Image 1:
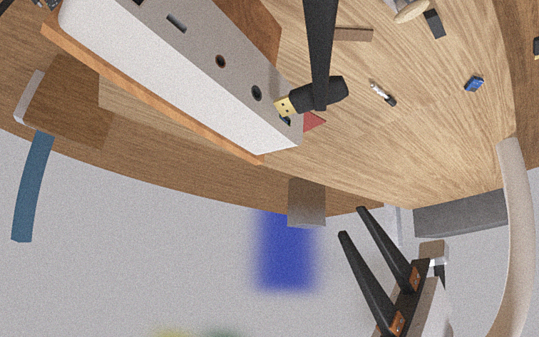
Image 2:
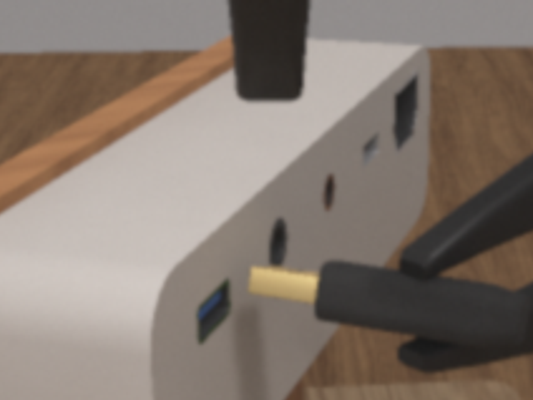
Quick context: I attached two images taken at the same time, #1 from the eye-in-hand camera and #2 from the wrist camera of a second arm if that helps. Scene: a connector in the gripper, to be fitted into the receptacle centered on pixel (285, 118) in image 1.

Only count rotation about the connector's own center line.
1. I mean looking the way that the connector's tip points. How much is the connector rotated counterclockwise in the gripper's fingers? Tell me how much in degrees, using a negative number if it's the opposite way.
-21
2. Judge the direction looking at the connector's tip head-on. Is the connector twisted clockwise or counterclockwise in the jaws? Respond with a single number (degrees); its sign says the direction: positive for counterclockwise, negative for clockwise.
21
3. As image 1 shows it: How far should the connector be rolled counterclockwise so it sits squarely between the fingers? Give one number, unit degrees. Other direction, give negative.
21
